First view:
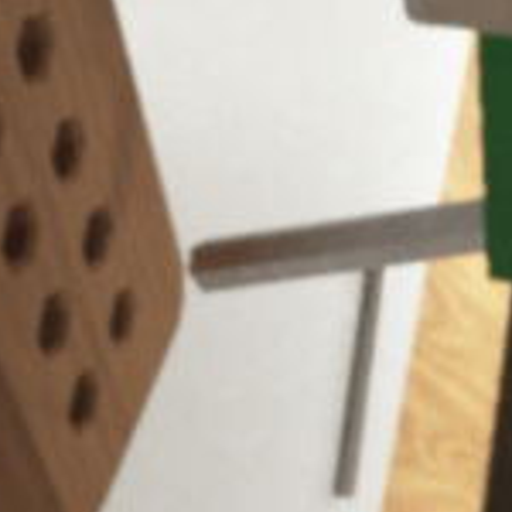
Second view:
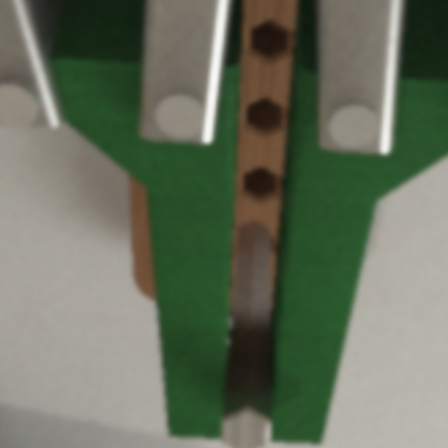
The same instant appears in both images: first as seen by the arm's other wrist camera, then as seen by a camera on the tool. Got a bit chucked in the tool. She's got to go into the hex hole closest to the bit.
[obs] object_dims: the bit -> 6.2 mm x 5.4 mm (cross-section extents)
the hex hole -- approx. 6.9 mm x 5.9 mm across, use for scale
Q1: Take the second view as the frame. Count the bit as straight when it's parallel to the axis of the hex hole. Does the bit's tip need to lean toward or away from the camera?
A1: It needs to lean toward the camera.

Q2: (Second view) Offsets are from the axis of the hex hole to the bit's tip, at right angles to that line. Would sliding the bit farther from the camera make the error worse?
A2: Yes
